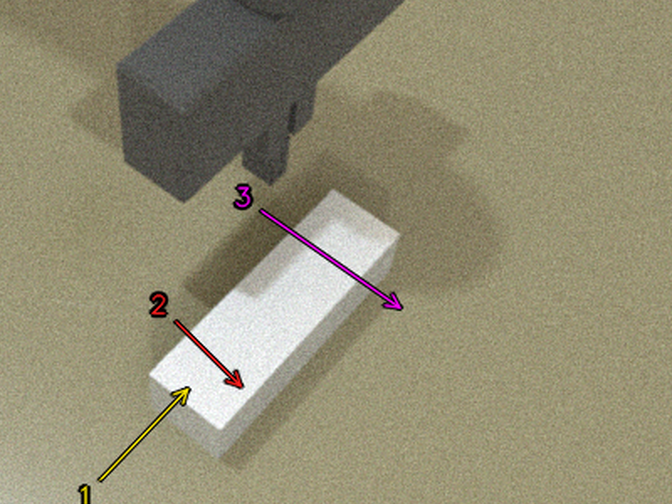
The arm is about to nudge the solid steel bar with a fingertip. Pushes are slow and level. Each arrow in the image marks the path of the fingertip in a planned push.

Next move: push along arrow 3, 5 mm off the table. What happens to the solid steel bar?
It slides, and turns clockwise by about 45° (seen from above).
